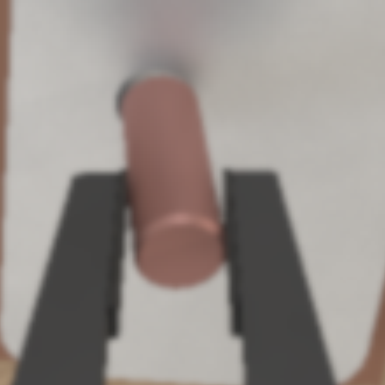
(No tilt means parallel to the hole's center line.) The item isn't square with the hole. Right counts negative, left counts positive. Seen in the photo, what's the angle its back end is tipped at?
-5°

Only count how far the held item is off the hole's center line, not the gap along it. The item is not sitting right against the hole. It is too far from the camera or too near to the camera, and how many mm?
Too near to the camera, by 1.7 mm.

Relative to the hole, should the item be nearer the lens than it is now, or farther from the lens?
Farther

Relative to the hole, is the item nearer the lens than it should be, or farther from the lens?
Nearer

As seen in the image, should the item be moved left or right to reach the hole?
Left
